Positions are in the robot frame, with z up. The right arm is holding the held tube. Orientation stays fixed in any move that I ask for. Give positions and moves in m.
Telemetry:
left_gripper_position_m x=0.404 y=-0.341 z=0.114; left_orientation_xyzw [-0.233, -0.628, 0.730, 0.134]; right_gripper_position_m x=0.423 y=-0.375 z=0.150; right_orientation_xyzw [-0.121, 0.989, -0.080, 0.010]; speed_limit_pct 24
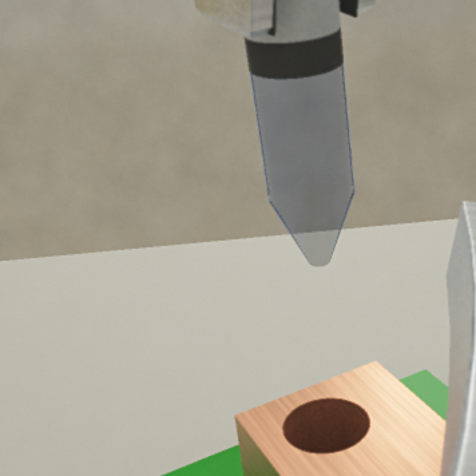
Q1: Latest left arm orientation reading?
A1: [-0.233, -0.628, 0.730, 0.134]

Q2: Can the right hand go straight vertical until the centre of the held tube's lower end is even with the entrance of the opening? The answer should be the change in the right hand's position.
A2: x=0.000 y=0.000 z=-0.042

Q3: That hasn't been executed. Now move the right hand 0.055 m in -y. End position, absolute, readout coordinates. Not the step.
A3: x=0.423 y=-0.430 z=0.150
